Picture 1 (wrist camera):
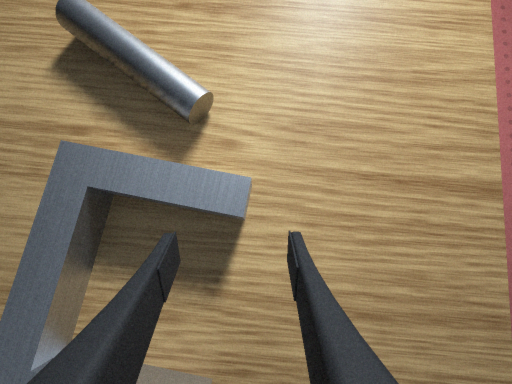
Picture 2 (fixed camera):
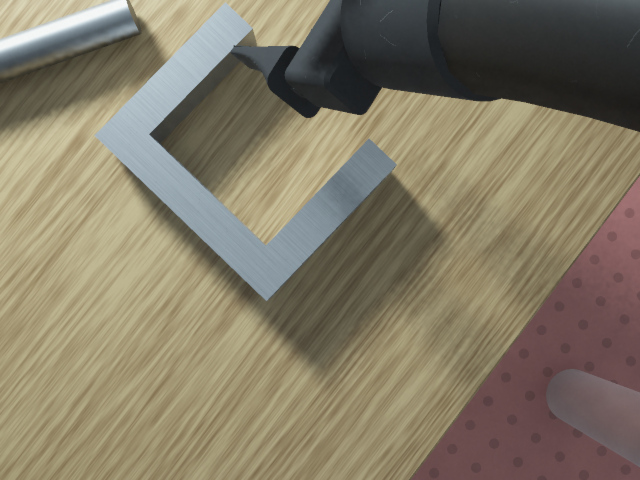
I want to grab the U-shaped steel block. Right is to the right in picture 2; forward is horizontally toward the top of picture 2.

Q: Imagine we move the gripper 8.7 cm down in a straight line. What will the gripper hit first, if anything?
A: The table
